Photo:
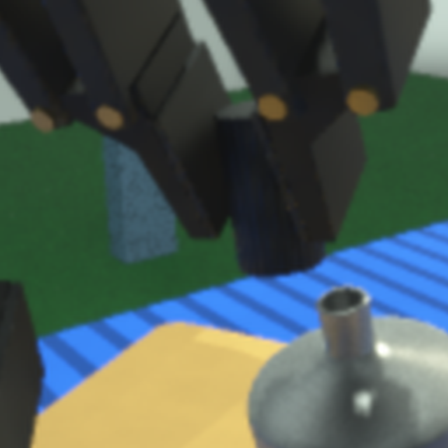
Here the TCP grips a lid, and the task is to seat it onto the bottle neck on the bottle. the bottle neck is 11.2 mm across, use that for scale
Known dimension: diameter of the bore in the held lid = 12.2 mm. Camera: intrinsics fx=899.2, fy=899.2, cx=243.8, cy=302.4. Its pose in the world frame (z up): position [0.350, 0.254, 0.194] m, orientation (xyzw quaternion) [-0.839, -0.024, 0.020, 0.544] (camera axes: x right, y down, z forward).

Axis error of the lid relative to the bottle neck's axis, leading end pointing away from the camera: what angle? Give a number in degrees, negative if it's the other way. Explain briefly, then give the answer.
If it were straight, the lid would be seen about 61° from end-on
It's seen about 70° from end-on
Its tail end leans 70 - 61 = 9° further from the camera, so its leading end points nearer to the camera
Answer: -9
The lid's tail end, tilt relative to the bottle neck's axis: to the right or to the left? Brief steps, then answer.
Leading end at [282, 261]
20 mm back along its center line: [268, 165]
If it were straight, that would be at [261, 172]
The difference has a component of 8.8 px to the right
At about 5.17 px/mm, that's 8.8 / 5.17 = 1.7 mm
Its tail end leans asin(1.7 / 20) = 5° that way, so its leading end points to the left
Answer: Right
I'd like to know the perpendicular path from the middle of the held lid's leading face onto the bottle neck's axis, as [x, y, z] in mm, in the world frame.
[10.0, 0.5, 2.2]
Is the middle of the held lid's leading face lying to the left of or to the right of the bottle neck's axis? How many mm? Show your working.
Leading end at [282, 261], bottle neck at [341, 299]
Gap along the axis ≈ 11.9 mm
Pushed straight on, it lands at [293, 309]
Its miss has a component of 49.0 px to the left
Scale that way ≈ 4.78 px/mm
Offset = 49.0 / 4.78 = 10.3 mm
Answer: 10.3 mm left
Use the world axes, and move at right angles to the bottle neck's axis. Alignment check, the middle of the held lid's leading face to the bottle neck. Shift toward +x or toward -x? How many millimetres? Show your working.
Move to the right ≈ 10.2 mm, along [0.97, 0.08, 0.22]
Move further from the camera ≈ -0.3 mm, along [-0.11, 0.99, 0.13]
x: 10.2 × 0.97 + -0.3 × -0.11 = 9.9 mm
Answer: 9.9 mm +x
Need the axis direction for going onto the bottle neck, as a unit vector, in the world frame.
[0.21, 0.15, -0.97]
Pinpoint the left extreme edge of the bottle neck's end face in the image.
[315, 305]
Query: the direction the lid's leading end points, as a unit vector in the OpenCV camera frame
[0.15, 0.92, 0.37]
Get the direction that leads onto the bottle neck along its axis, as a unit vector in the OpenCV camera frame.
[0.23, 0.83, 0.51]
